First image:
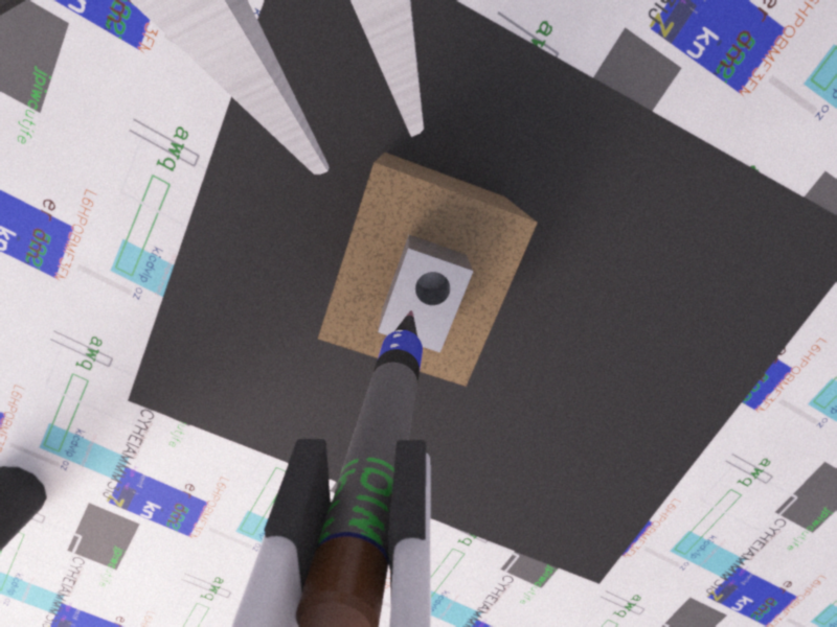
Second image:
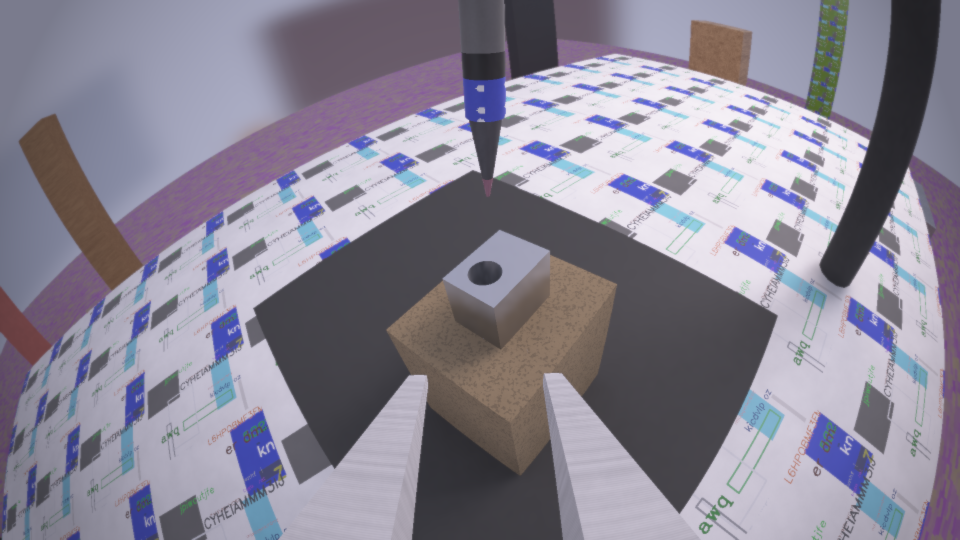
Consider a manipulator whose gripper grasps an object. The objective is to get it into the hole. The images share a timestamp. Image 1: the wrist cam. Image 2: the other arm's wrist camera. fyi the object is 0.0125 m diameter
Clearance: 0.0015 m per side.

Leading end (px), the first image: (411, 311)
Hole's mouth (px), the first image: (432, 288)
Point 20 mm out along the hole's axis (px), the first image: (434, 303)
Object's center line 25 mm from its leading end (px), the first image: (403, 342)
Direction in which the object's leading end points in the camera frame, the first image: [0.08, -0.39, 0.92]
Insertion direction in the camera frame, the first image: [-0.01, -0.34, 0.94]
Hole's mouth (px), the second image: (484, 272)
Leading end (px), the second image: (488, 195)
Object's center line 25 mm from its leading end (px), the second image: (485, 127)
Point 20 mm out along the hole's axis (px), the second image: (478, 237)
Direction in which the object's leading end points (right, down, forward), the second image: [0.04, 0.74, 0.68]
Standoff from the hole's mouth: 44.0 mm
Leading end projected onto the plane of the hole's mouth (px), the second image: (501, 284)
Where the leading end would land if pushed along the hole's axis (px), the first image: (411, 277)

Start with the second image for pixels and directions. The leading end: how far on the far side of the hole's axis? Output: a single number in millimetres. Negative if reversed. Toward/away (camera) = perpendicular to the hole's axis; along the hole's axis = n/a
-8.5

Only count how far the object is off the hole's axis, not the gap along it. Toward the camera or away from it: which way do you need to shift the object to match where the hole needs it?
Away

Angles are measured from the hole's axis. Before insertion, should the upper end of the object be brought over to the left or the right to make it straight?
left

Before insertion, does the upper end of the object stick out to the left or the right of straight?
right

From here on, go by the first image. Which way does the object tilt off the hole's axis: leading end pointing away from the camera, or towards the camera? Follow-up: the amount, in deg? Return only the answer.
3° towards

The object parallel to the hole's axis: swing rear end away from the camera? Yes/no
No

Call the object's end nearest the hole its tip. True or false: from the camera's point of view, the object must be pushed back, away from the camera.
True

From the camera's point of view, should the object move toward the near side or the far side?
Toward the far side.
